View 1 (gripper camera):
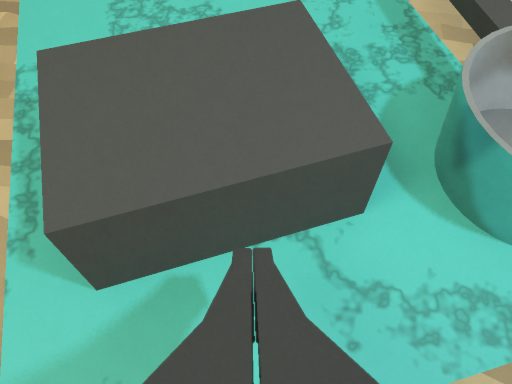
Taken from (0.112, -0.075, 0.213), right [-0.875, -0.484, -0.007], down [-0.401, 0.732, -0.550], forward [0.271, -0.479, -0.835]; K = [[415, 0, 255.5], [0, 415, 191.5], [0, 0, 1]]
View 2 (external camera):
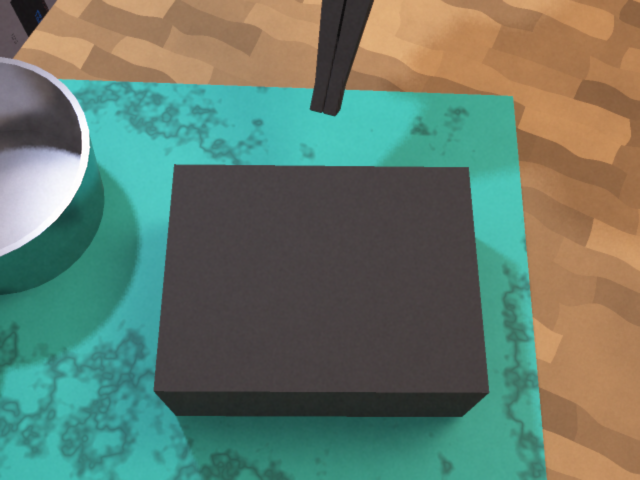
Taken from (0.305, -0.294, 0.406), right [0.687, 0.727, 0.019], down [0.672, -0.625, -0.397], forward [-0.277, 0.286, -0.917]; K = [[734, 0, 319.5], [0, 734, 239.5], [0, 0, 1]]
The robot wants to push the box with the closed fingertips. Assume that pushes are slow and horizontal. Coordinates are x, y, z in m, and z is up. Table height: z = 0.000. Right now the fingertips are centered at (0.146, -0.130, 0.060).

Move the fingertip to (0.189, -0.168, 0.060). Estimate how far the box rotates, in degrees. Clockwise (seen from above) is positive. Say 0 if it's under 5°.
0

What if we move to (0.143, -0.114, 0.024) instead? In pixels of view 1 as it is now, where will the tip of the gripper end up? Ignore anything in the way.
(241, 331)

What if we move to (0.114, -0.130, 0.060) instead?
(326, 306)

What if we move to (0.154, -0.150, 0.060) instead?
(257, 220)

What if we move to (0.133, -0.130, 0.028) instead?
(279, 309)
